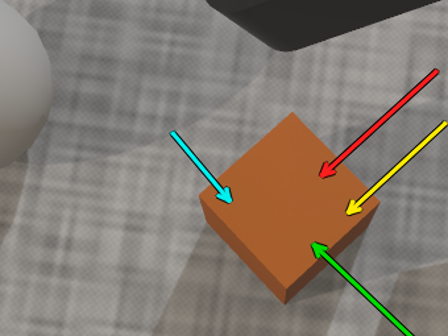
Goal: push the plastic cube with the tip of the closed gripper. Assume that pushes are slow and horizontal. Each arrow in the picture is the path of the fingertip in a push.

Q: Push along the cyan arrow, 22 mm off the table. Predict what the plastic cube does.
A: It slides, and turns counterclockwise by about 30° (seen from above).
